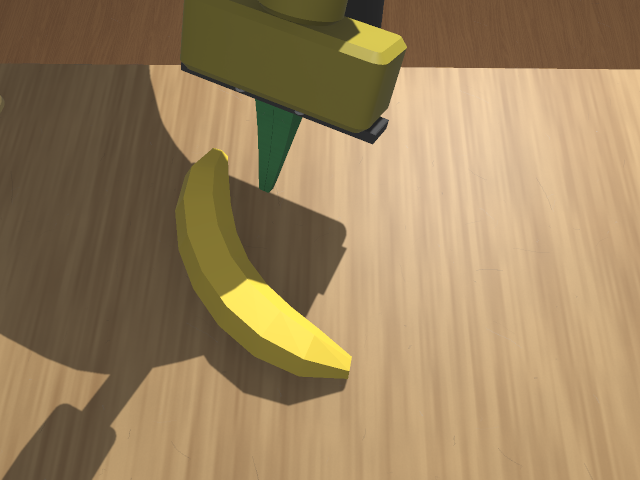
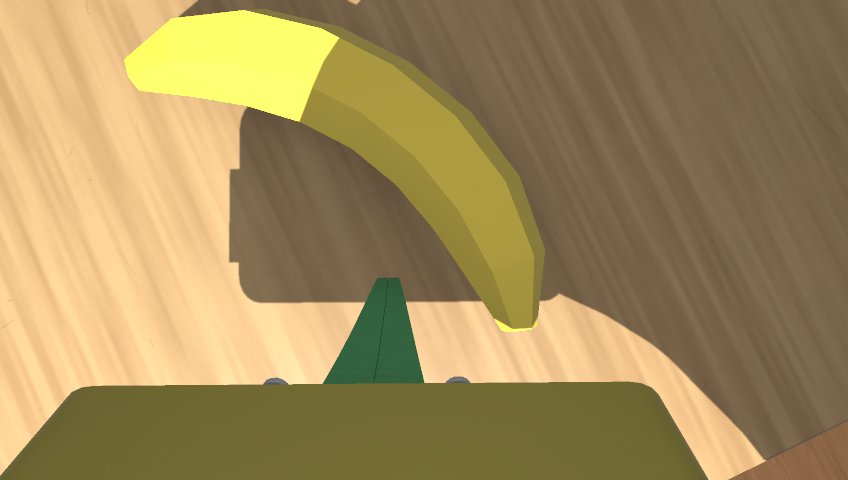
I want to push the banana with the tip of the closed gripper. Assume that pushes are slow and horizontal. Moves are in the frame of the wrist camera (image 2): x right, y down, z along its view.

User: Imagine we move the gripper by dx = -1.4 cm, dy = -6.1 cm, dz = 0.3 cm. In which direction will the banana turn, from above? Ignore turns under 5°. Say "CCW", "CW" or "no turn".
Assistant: no turn
